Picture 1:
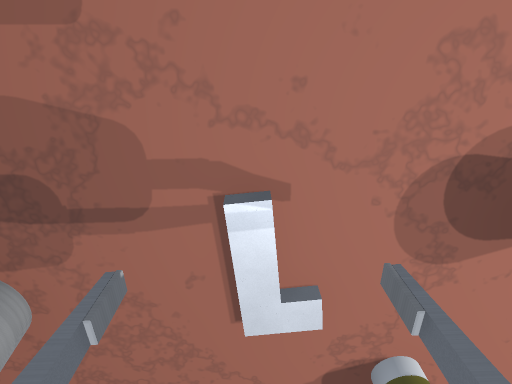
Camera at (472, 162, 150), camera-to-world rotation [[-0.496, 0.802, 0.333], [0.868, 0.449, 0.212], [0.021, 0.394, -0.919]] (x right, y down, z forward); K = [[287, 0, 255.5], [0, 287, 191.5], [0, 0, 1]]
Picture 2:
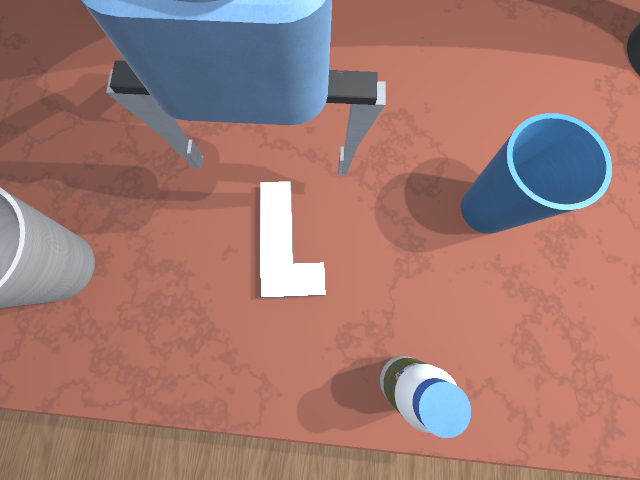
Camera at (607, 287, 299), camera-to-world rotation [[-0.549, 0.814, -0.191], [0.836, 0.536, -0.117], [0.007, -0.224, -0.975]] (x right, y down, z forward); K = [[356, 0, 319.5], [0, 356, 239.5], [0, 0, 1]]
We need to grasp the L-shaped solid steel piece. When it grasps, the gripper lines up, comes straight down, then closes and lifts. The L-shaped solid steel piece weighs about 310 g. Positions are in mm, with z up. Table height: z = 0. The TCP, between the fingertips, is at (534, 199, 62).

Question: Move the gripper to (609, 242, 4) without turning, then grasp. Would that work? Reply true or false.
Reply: true
